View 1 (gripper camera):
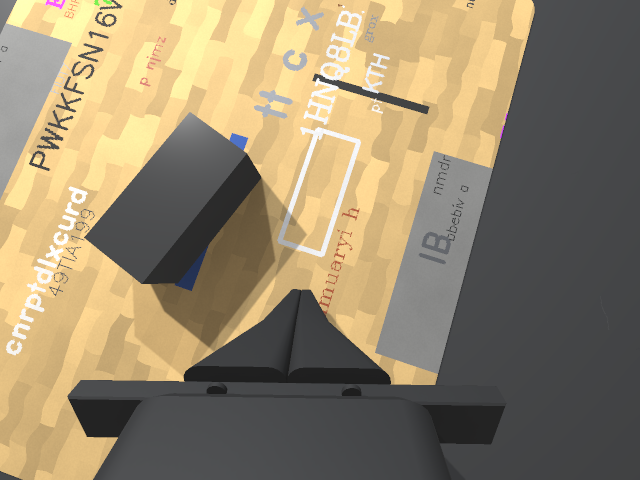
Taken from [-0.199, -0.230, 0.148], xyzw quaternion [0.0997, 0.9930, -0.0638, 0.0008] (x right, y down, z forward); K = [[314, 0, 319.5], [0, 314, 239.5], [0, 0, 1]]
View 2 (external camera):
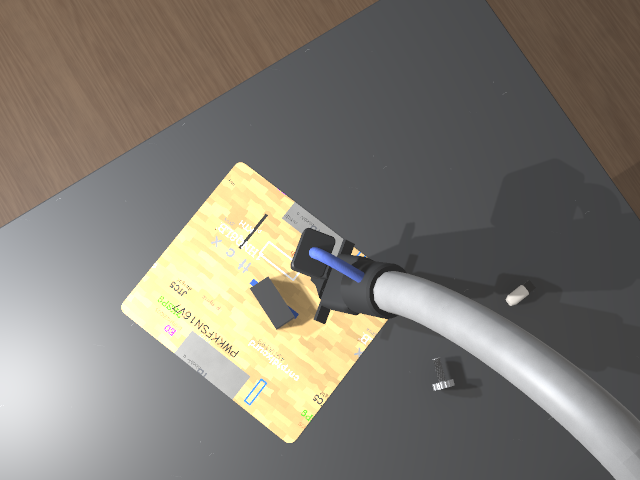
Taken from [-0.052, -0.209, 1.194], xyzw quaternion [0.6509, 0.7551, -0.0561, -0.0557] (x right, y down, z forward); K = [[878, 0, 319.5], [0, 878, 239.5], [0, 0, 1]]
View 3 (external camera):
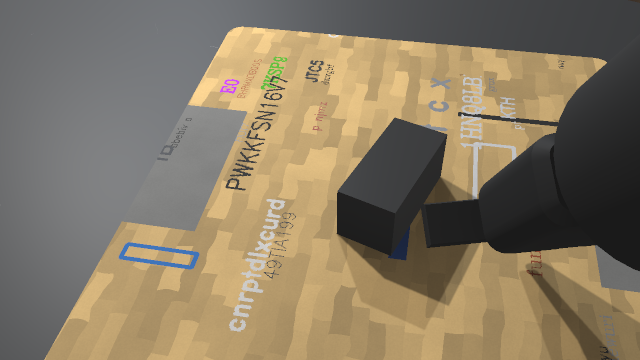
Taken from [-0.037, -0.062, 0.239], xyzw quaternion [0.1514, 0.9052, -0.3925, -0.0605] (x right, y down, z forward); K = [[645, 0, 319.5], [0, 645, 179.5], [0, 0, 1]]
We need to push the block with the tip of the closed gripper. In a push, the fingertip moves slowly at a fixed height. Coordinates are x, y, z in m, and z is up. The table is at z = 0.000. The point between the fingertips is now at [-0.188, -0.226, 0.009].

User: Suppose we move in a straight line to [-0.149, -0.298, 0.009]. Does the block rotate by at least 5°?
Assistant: Yes
